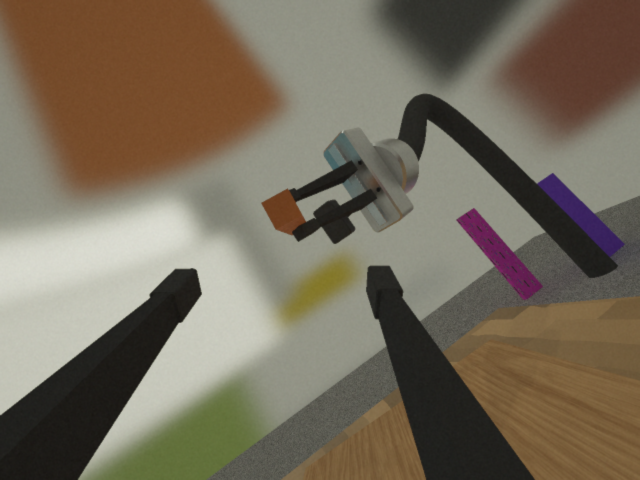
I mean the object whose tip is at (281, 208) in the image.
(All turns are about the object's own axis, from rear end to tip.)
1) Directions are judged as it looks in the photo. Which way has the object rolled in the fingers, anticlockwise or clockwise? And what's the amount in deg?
Clockwise, 5 degrees
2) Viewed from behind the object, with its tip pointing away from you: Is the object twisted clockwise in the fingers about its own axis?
No
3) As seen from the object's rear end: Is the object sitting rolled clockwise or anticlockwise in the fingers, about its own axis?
Anticlockwise
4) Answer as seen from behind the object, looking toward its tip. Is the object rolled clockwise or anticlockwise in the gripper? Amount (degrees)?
Anticlockwise, 5 degrees
